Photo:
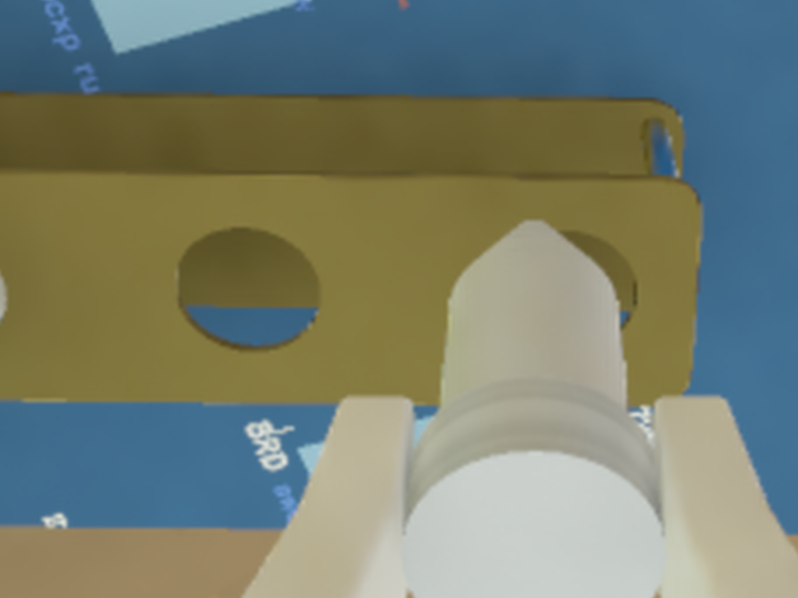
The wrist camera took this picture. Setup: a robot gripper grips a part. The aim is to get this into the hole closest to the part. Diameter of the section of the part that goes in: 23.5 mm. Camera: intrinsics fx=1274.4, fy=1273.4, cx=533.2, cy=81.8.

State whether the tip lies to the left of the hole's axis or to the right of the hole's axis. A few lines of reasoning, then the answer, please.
Tip at (533, 236), hole at (563, 294)
Gap along the axis ≈ 6.5 mm
Pushed straight in, it lands at (533, 215)
Its miss has a component of 29.4 px to the left
Scale that way ≈ 6.19 px/mm
Offset = 29.4 / 6.19 = 4.7 mm
So: left

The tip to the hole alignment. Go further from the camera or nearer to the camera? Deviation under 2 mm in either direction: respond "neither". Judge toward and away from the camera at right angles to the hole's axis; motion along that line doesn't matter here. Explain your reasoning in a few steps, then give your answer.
Tip at (533, 236), hole at (563, 294)
Gap along the axis ≈ 6.5 mm
Pushed straight in, it lands at (533, 215)
Its miss has a component of 79.4 px nearer to the camera
Scale that way ≈ 5.33 px/mm
Offset = 79.4 / 5.33 = 14.9 mm
So: further

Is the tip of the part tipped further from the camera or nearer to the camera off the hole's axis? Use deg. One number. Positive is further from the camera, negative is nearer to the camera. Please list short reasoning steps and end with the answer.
If it were straight, the part would be seen about 31° from end-on
It's seen about 31° from end-on
Its back end leans 31 - 31 = 0°
So: 0
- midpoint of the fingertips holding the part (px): (533, 455)
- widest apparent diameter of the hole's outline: 146 px
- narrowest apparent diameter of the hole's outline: 124 px
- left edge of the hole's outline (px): (490, 294)
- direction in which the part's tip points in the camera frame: [0.00, -0.40, 0.92]
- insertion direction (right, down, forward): [0.01, -0.40, 0.92]
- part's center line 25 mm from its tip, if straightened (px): (532, 329)
